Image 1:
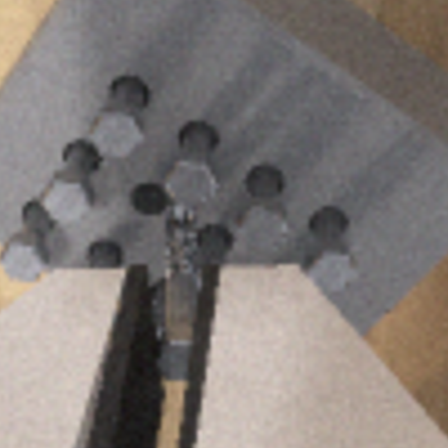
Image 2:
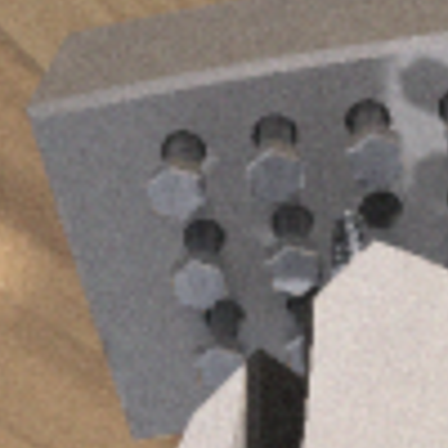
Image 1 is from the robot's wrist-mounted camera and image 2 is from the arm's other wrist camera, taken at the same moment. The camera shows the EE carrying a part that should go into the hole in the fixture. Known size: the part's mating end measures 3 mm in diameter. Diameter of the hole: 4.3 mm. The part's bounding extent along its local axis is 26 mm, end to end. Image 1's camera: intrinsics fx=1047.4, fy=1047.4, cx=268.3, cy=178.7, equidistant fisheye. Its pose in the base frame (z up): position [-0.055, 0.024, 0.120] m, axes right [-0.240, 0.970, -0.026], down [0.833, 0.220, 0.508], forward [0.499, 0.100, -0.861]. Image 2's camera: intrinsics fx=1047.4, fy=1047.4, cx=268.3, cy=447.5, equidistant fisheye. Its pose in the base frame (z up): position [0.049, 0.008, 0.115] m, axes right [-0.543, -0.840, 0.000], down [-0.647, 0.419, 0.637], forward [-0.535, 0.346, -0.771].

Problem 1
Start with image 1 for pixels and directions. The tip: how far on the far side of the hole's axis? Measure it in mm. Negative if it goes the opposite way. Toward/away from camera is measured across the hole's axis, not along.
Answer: 0.4

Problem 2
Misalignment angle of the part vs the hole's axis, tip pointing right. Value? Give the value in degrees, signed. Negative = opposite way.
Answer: -6

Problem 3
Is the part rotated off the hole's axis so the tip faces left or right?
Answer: left

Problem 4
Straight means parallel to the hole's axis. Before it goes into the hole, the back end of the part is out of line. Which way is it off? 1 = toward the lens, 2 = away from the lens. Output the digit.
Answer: 1
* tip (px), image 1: (180, 210)
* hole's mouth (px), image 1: (149, 199)
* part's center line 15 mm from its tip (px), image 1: (181, 292)
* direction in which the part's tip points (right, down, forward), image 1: [-0.08, -0.50, 0.86]
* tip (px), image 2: (348, 225)
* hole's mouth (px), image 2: (381, 209)
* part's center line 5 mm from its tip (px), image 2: (347, 253)
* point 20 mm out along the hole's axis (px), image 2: (403, 321)
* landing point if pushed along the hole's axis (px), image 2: (347, 224)
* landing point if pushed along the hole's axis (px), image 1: (180, 209)

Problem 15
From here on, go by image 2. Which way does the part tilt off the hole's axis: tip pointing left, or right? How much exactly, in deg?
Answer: 5 degrees right
